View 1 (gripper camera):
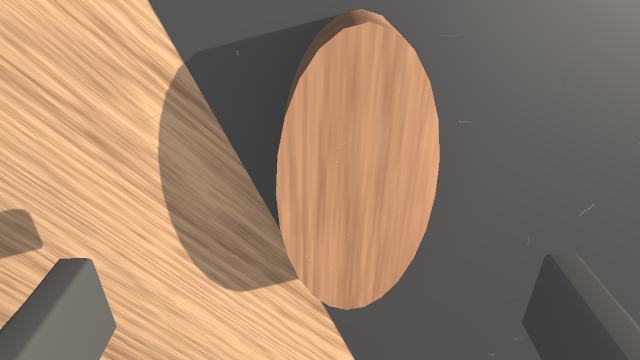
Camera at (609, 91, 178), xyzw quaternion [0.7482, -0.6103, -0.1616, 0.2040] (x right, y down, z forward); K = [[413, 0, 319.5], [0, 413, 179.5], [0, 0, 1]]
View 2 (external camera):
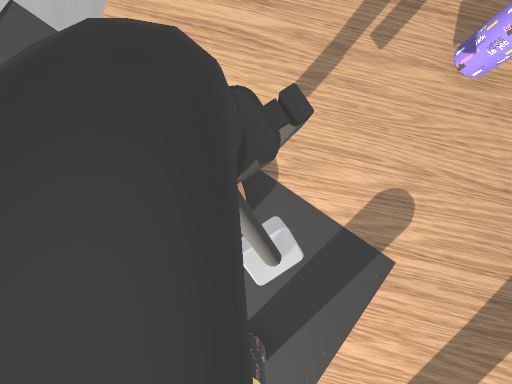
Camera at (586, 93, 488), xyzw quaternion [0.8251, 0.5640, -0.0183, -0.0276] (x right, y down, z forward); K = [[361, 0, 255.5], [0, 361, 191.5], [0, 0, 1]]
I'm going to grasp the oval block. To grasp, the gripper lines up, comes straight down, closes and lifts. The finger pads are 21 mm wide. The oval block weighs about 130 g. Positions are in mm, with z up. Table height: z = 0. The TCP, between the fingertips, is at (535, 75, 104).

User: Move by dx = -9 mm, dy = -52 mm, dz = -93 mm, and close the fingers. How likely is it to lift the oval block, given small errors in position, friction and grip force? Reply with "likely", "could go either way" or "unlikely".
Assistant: unlikely

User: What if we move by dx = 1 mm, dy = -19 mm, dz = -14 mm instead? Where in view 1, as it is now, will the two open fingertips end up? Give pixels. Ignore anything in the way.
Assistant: (198, 263) and (572, 260)
